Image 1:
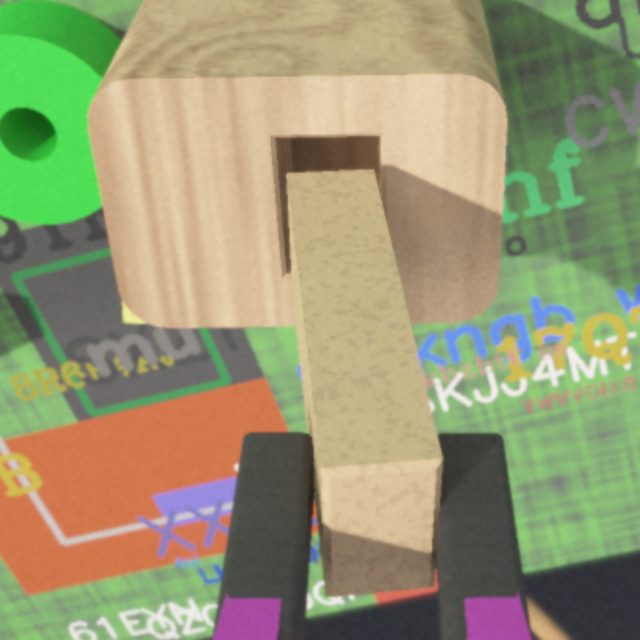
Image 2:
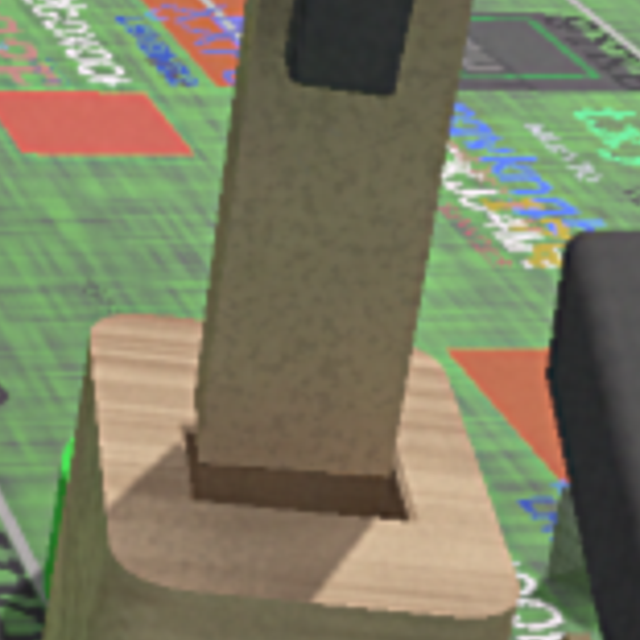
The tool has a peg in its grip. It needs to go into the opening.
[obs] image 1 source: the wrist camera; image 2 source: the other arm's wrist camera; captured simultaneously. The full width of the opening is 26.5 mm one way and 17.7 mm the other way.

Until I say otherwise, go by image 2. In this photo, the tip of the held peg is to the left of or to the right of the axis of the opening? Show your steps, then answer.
Tip at (289, 440), opening at (295, 471)
Gap along the axis ≈ 4.2 mm
Pushed straight in, it lands at (284, 470)
Its miss has a component of 11.8 px left
Scale that way ≈ 8.17 px/mm
Offset = 11.8 / 8.17 = 1.4 mm
So: left
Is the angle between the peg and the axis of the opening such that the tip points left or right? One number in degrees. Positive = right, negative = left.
2
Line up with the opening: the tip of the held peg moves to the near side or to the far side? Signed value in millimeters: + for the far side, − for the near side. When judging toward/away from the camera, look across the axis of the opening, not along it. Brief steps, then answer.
Image 2: tip at (289, 440), opening at (295, 471)
Image 1: tip at (331, 228), opening at (331, 209)
Let g be the gap along the axis, d the offset away from image 2's camera, and s the offset to the right in image 2
s ≈ -1.4 mm
In image 2 it looks 3.6 mm out along the axis: 0.88 g + 0.47 d = 3.6
In image 1 it looks 0.2 mm across the axis (right is positive): -1.0 d + 0.09 s = 0.2
Solving: g = 4.3 mm, d = -0.3 mm
So: 0.3
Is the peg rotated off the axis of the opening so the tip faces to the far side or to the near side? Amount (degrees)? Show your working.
Tip at (289, 440)
30 mm back along its center line: (321, 231)
If it were straight, that would be at (331, 218)
The difference has a component of 12.6 px to the near side
At about 3.35 px/mm, that's 12.6 / 3.35 = 3.8 mm
Its rear end leans asin(3.8 / 30) = 7° that way, so its tip points to the far side
So: 7° to the far side
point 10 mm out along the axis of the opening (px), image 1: (329, 237)
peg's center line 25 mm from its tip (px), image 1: (345, 313)
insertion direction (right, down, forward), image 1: [-0.02, -0.60, 0.80]
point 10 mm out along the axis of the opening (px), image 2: (309, 399)
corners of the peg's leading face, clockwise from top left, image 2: (200, 404), (371, 416), (381, 477), (204, 464)
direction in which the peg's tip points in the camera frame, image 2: [-0.10, 0.87, 0.48]
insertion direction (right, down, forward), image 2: [-0.14, 0.92, 0.37]
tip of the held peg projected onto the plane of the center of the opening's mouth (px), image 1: (332, 217)
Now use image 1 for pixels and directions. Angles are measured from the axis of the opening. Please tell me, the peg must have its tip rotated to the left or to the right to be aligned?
To the right.
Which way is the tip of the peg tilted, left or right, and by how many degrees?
Left, 7 degrees
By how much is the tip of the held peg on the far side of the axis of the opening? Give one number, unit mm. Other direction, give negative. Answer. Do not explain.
1.5
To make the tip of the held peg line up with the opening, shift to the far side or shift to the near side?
near side
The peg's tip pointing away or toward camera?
toward
